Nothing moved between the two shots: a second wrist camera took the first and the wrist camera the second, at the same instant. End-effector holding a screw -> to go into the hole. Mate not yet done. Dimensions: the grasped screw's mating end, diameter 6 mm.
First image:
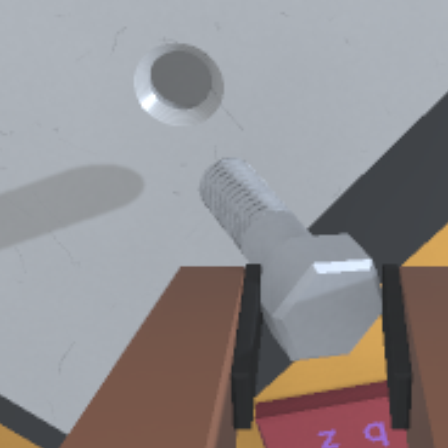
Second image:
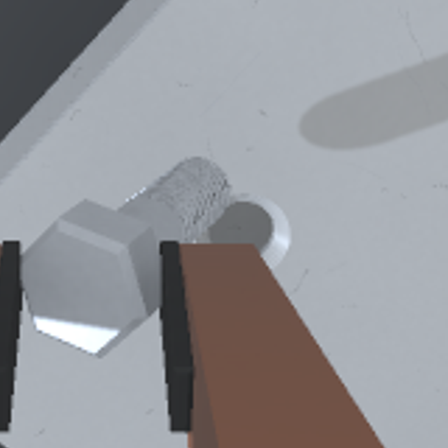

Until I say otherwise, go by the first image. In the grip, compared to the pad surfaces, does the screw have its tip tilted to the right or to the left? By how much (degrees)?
26 degrees left

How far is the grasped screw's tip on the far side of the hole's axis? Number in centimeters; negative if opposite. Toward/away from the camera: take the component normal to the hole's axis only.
+0.60

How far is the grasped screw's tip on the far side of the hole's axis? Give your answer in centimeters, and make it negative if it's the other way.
+0.60

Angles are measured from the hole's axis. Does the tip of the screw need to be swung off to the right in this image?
Yes.

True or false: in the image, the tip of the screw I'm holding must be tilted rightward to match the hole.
True

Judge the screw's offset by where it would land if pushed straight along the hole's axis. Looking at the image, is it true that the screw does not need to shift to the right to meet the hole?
Yes

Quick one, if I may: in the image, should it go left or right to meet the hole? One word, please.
left

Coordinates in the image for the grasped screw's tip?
x=226, y=183

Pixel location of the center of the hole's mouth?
x=179, y=85

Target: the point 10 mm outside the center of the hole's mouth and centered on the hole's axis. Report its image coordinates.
x=166, y=129

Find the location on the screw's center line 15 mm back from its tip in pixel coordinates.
x=289, y=260

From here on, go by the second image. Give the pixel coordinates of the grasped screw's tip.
x=200, y=188

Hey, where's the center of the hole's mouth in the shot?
x=242, y=237

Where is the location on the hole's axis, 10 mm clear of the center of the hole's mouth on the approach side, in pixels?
x=255, y=284

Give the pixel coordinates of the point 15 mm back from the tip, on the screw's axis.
x=128, y=249

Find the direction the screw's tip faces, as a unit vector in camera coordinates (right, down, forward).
[0.44, -0.36, 0.82]

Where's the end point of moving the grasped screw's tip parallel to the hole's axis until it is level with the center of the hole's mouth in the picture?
x=194, y=162

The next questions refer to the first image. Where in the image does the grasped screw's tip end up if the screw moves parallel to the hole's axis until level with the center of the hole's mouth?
x=231, y=153
